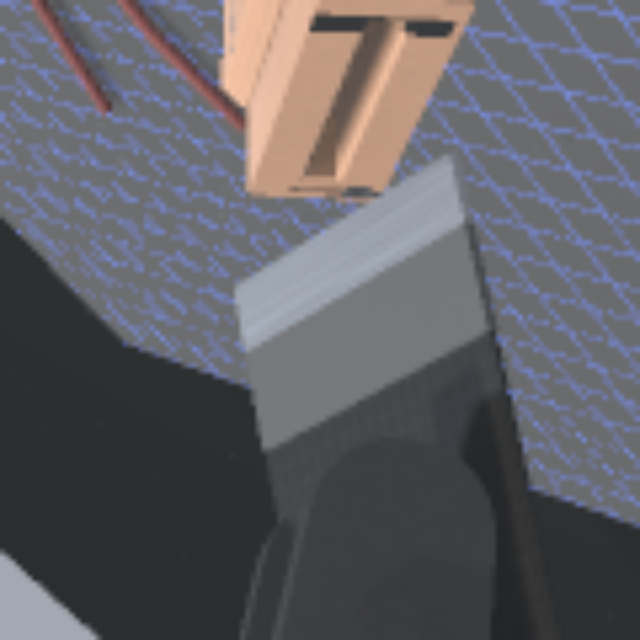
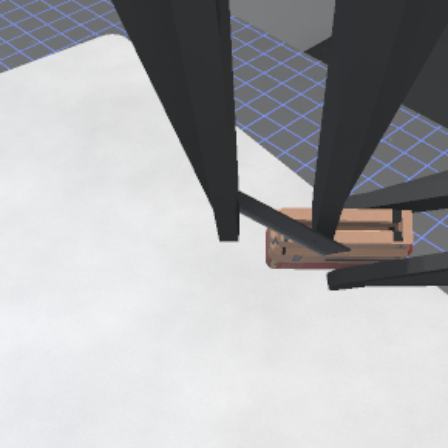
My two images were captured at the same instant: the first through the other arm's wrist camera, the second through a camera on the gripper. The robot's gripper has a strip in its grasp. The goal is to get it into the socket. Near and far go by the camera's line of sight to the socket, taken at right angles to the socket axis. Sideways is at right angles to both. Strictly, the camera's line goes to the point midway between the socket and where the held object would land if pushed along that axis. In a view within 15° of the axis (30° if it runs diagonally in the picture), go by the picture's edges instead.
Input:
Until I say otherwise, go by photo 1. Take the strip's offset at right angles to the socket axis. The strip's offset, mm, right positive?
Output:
-1 mm
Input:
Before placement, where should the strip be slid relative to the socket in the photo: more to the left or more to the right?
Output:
It should be slid more to the right.
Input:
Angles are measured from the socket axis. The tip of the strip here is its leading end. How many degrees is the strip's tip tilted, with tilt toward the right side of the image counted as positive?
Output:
-10°
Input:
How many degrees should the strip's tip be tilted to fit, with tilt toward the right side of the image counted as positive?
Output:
10°
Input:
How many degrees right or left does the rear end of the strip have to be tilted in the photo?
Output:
10° left.
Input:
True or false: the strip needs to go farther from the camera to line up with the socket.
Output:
False
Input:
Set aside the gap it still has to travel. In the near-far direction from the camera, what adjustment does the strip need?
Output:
Move it nearer the camera.
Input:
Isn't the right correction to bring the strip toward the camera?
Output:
Yes
